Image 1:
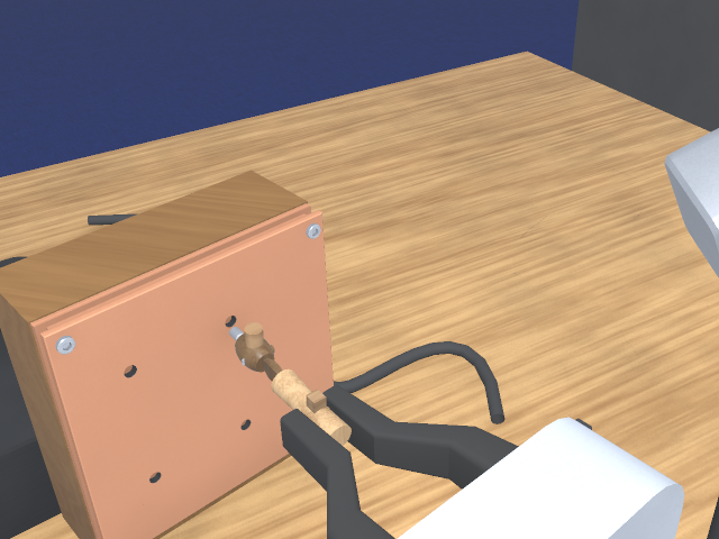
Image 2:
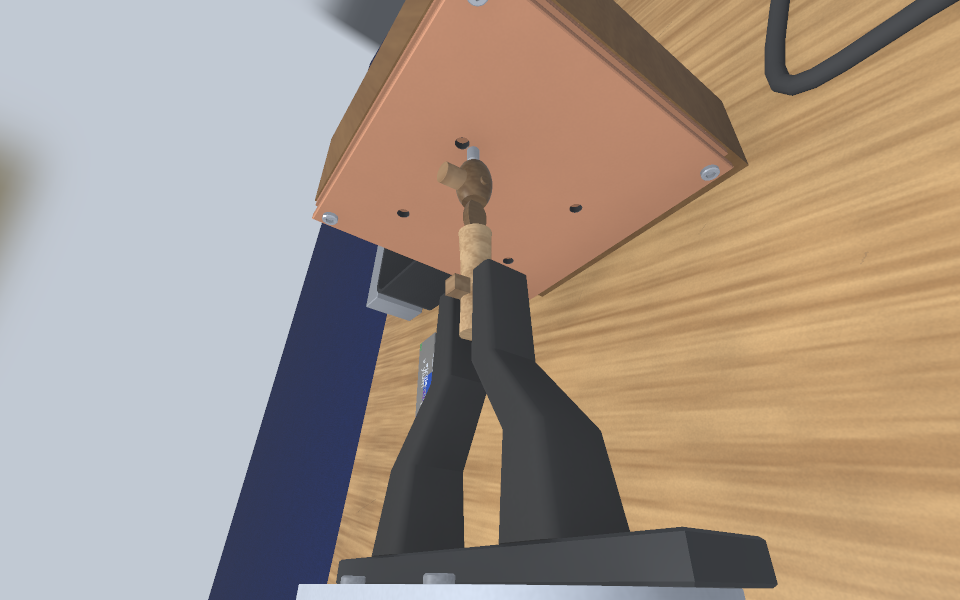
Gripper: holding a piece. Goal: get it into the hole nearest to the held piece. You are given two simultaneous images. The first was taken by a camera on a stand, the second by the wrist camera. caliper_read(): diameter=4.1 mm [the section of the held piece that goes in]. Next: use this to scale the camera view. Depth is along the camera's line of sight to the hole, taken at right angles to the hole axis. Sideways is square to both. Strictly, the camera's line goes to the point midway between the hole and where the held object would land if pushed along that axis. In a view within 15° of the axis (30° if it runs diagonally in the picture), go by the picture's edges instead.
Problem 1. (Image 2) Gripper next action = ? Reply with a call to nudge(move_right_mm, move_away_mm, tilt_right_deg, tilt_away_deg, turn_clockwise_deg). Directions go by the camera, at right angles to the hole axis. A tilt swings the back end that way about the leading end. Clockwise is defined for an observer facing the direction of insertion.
nudge(-3.6, -2.0, -2, -5, 0)
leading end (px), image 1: (233, 331)
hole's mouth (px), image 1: (230, 321)
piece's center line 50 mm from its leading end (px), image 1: (313, 411)
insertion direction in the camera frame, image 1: [-0.66, -0.39, 0.64]
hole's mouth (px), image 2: (462, 143)
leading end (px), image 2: (473, 150)
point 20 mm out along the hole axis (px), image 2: (460, 188)
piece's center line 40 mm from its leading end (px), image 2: (475, 256)
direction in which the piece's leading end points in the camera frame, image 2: [-0.03, -0.90, 0.44]
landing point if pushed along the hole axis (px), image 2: (473, 148)
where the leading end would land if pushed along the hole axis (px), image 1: (232, 330)
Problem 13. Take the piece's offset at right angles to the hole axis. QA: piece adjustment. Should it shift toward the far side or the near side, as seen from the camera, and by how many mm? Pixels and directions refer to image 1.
Near side, 4 mm
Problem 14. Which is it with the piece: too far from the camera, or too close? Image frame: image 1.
Too far from the camera, 4 mm.
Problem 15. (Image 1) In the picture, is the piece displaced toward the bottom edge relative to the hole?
Yes
